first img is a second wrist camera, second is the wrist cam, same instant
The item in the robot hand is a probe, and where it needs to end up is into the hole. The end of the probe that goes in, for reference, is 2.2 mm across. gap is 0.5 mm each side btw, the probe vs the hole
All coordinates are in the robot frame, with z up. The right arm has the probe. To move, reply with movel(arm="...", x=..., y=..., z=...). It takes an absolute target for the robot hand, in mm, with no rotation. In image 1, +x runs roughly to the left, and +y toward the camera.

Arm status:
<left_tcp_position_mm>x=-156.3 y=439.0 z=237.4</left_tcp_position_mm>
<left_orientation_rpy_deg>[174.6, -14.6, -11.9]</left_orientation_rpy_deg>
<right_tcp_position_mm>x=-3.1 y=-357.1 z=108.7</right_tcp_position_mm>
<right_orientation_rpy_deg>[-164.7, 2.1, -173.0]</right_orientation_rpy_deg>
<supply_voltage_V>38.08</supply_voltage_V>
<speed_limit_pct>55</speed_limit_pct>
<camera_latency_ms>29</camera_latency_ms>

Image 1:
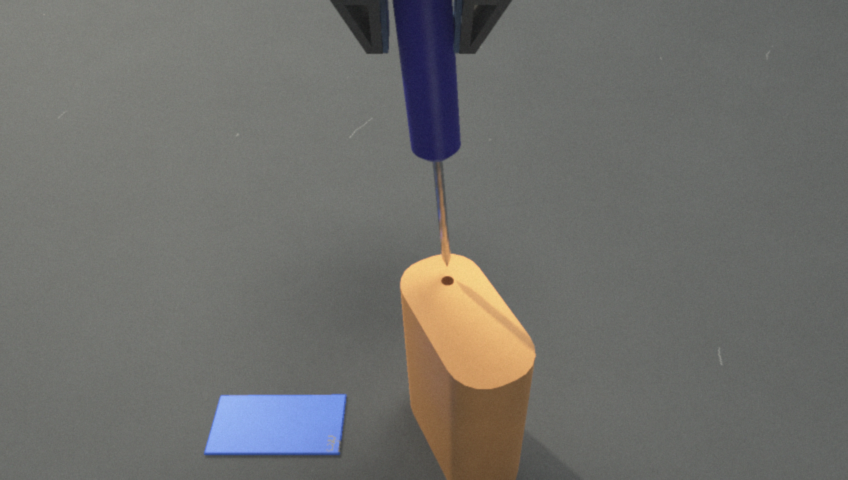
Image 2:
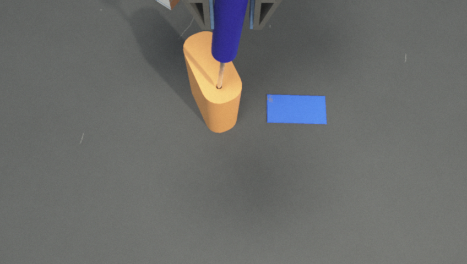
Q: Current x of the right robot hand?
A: -3.1 mm
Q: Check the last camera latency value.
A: 29 ms
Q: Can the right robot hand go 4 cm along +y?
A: movel(arm="right", x=-3.1, y=-317.1, z=108.7)
